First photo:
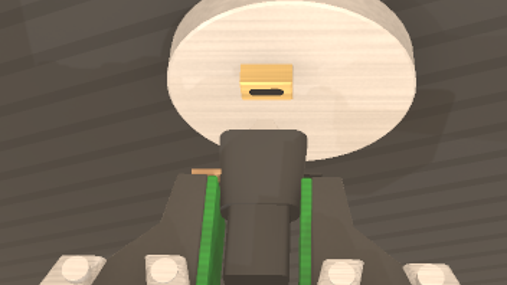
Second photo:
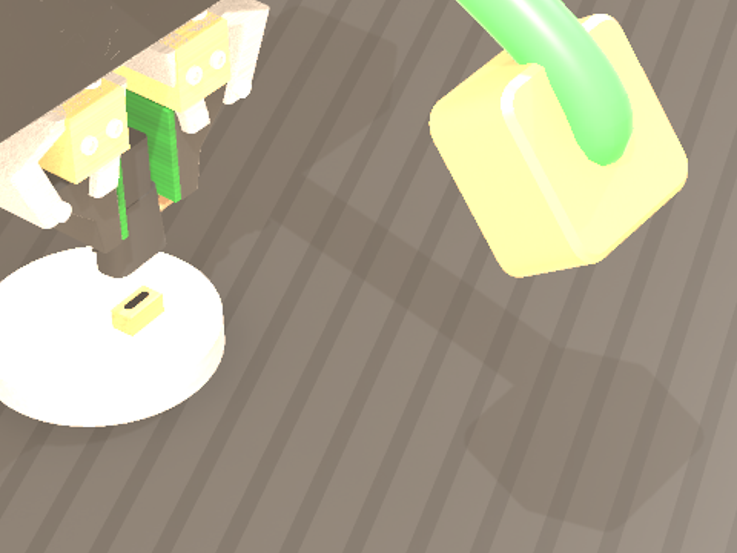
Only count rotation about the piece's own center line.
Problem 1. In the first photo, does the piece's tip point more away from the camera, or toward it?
Away
